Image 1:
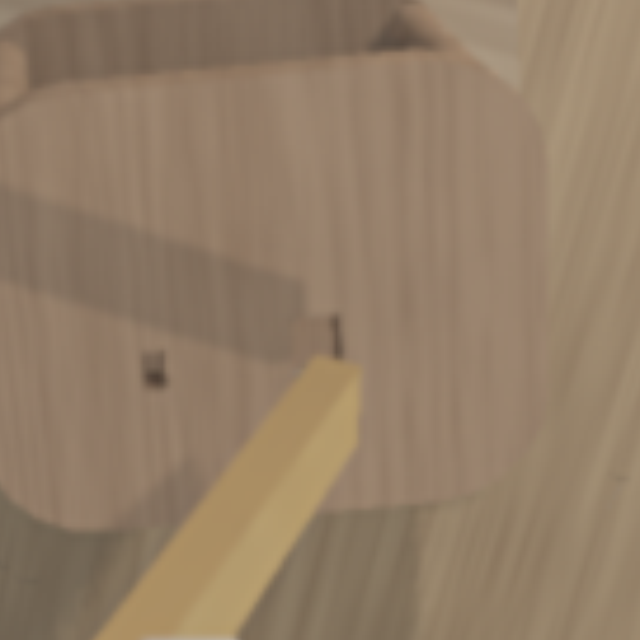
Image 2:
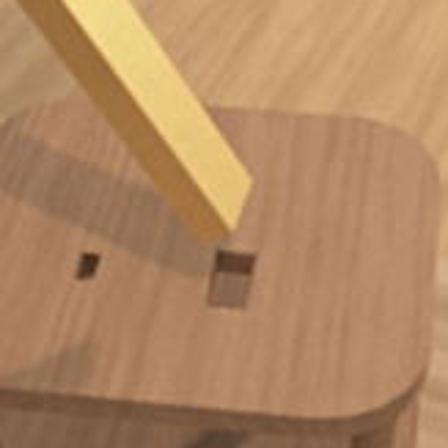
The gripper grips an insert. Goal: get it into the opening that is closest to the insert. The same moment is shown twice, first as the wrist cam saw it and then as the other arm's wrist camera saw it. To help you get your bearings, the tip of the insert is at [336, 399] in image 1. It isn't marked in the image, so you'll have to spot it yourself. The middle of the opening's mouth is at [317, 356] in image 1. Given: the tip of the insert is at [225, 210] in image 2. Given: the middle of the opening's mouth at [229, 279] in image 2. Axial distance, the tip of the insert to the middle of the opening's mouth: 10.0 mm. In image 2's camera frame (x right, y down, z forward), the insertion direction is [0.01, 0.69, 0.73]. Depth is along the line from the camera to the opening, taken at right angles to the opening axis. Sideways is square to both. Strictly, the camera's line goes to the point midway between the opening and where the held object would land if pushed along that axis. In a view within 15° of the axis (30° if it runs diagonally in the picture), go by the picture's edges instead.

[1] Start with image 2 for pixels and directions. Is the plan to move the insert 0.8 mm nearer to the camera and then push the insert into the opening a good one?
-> No. Swing the insert's tail end 28° to the right and 10° nearer to the camera, pivoting on its leading end. Roll it 6° anticlockwise, as seen from its tail end. Then make that move, and guide it straight in.
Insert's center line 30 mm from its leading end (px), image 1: [216, 570]
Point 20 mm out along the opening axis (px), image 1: [362, 465]
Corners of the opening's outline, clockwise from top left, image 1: [292, 320], [339, 316], [342, 391], [296, 395]
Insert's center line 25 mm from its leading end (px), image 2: [94, 28]
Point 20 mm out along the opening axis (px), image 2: [221, 145]
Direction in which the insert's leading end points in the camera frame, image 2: [0.48, 0.68, 0.55]
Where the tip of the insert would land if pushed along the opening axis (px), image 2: [229, 273]
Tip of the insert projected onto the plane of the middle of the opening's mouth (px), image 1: [315, 349]
